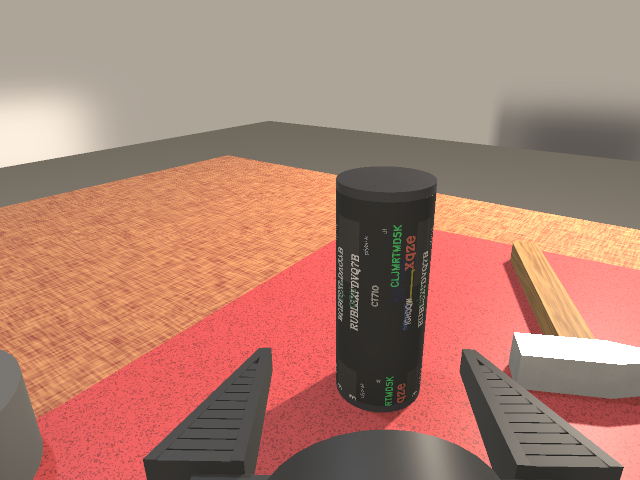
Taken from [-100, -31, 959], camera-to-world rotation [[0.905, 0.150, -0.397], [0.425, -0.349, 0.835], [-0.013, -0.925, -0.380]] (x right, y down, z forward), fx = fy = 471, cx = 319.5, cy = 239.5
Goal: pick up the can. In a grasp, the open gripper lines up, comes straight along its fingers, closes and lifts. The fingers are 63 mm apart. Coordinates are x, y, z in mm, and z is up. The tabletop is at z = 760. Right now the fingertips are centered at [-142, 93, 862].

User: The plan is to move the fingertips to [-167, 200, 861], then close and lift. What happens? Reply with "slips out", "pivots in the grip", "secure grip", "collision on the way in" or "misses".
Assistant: secure grip
